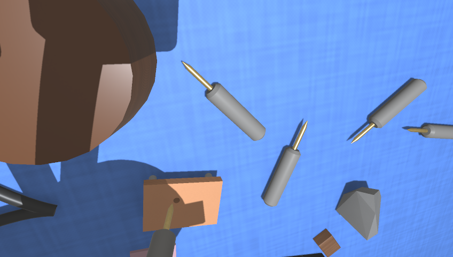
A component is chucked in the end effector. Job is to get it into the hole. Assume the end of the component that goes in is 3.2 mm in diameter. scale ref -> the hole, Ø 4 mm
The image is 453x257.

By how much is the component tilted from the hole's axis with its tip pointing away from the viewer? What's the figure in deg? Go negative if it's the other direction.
-2.2
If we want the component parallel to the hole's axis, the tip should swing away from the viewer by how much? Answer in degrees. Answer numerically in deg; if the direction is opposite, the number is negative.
2.2
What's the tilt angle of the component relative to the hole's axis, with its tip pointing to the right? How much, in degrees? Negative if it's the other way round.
14.8
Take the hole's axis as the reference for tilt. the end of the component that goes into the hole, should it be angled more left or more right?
left
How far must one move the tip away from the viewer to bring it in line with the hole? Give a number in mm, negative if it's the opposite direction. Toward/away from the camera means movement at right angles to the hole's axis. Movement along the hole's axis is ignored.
3.9
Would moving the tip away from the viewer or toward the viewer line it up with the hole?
Away
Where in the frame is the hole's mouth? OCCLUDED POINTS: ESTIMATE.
(176, 200)
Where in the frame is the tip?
(172, 203)
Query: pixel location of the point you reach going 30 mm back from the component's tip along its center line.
(161, 248)
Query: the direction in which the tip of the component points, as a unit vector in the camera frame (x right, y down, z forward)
[-0.02, -0.42, 0.91]
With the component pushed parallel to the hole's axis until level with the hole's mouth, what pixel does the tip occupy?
(171, 196)
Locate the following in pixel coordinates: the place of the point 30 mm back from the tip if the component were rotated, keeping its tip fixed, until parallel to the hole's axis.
(177, 244)
